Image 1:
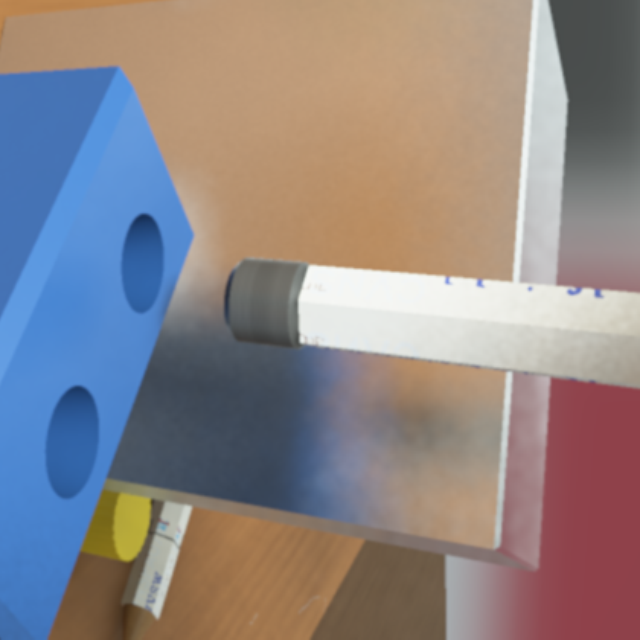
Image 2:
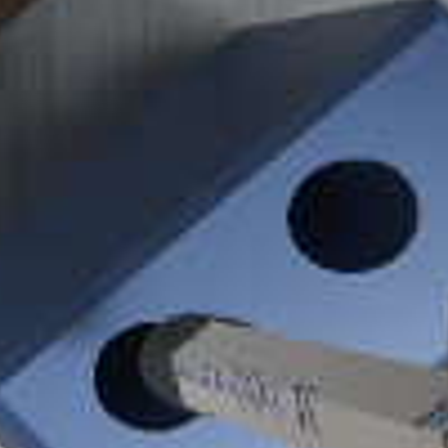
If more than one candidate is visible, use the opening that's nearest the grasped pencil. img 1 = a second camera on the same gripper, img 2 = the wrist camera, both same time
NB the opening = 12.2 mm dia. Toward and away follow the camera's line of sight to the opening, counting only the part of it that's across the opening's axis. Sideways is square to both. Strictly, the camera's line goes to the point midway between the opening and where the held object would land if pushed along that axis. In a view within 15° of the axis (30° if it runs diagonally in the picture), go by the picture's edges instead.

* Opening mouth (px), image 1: (143, 263)
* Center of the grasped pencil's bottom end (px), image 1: (235, 298)
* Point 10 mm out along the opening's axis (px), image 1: (223, 267)
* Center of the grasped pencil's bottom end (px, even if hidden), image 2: (189, 359)
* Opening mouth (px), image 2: (154, 377)
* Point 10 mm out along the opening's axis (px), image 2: (191, 393)
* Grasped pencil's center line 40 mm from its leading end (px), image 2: (406, 422)
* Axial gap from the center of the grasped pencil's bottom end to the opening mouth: 11.2 mm
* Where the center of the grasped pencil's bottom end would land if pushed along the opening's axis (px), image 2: (148, 343)
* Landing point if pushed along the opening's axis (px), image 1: (146, 292)
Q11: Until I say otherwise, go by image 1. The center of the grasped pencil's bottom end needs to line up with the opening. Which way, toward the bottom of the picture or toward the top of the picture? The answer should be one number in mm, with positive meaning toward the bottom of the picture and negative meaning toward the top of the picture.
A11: -3.5
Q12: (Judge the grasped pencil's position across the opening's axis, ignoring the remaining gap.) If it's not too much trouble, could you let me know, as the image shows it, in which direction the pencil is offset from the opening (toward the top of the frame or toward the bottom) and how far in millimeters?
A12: Toward the bottom of the frame, 3.5 mm
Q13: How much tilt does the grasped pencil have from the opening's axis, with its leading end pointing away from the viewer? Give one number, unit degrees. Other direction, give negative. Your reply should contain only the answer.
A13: -0.3
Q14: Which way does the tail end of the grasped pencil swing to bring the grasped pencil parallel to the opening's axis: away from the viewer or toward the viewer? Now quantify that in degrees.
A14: Toward, 0.3 degrees
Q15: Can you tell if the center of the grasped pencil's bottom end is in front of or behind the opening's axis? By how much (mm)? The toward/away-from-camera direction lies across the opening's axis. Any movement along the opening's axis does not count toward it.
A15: Behind, 1.2 mm
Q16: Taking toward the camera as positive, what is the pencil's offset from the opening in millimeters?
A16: -1.2 mm
